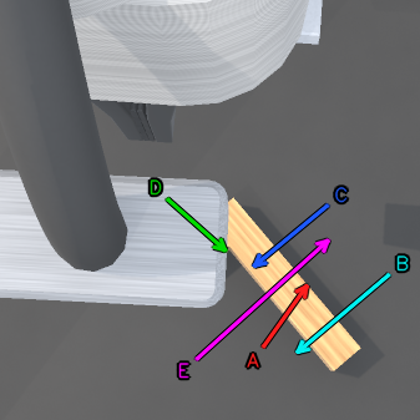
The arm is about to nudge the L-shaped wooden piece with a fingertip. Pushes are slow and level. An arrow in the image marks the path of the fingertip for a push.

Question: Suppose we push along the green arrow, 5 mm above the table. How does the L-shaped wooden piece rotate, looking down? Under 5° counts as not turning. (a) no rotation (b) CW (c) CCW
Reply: a
